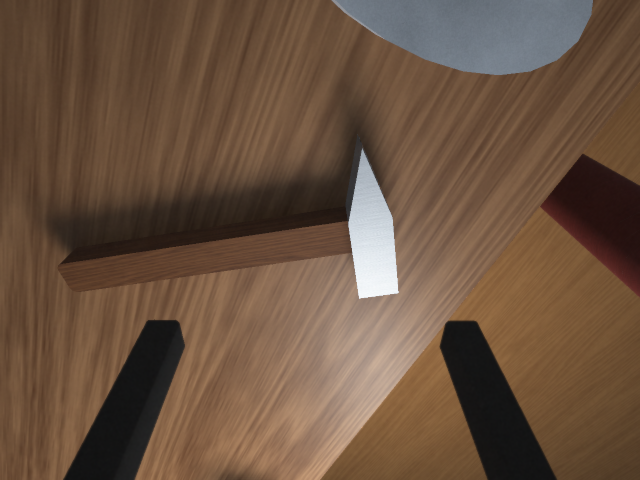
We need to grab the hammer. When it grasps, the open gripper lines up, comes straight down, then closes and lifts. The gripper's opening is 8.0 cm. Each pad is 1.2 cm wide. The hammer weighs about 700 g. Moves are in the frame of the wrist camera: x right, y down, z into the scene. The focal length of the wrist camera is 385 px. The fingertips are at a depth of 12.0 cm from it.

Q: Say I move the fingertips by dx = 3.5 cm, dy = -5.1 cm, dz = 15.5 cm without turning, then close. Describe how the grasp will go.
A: It's held firmly, and lifts cleanly.
